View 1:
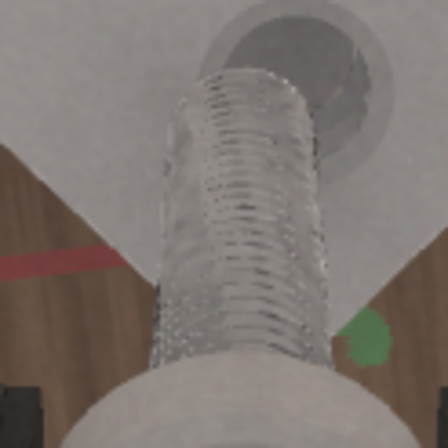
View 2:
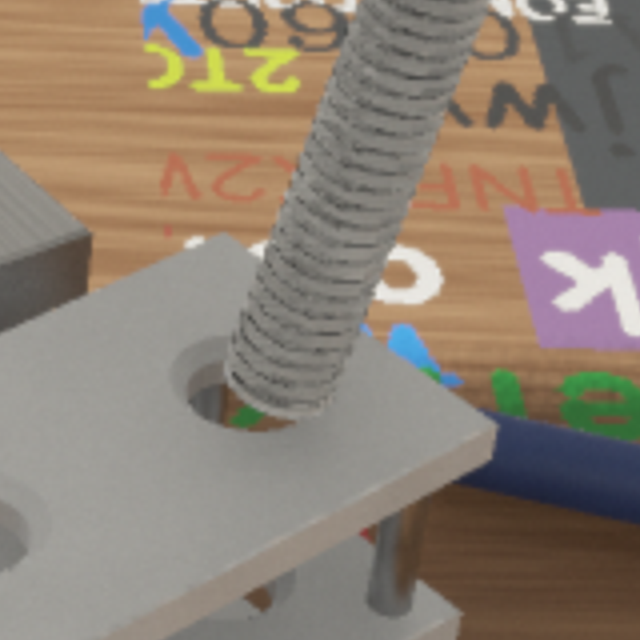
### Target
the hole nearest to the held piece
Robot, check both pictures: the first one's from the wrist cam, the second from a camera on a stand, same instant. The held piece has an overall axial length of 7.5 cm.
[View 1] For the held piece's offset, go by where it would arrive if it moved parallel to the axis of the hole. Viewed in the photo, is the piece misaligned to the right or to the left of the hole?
Left
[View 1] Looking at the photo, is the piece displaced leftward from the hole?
Yes
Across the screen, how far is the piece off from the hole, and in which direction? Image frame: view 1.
4.3 mm to the left
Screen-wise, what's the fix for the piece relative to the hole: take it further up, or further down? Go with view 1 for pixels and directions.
Take it further up on the screen.
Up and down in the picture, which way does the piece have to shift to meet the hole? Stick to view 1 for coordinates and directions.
Up
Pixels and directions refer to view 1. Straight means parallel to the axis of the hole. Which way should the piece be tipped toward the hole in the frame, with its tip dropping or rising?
dropping
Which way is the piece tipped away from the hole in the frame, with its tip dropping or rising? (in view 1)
rising
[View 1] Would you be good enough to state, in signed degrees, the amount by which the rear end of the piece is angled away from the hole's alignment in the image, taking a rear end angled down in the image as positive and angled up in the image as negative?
+10°
